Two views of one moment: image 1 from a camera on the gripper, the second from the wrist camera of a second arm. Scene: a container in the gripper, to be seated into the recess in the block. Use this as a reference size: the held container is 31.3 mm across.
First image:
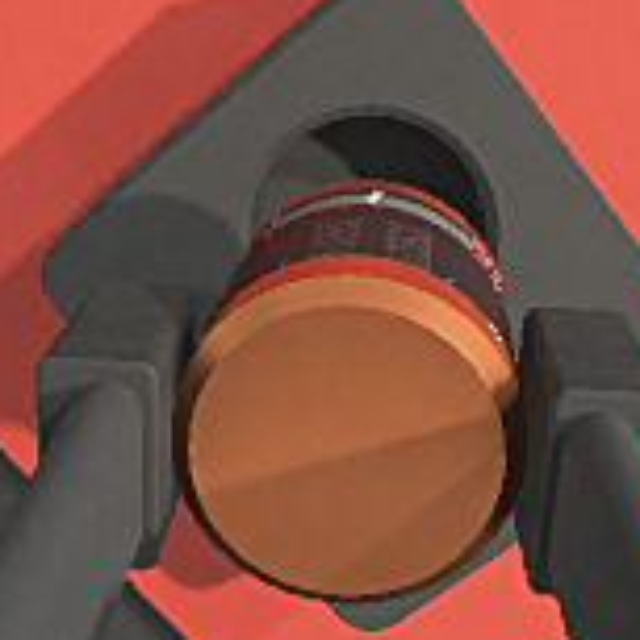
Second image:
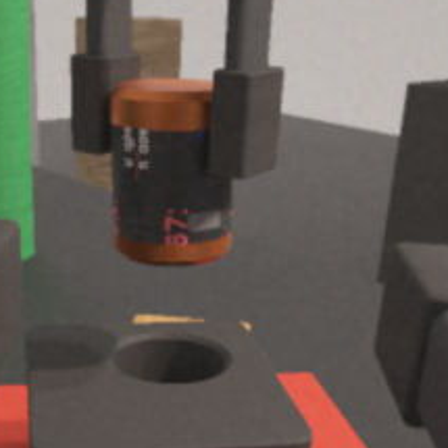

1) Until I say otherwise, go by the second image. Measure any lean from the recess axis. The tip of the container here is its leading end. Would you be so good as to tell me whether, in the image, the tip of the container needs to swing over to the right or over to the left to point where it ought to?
It needs to swing 2.0° over to the left.

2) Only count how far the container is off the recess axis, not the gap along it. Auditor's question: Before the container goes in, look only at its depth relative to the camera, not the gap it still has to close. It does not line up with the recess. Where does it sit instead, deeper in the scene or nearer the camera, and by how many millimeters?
Nearer the camera, 1.1 mm
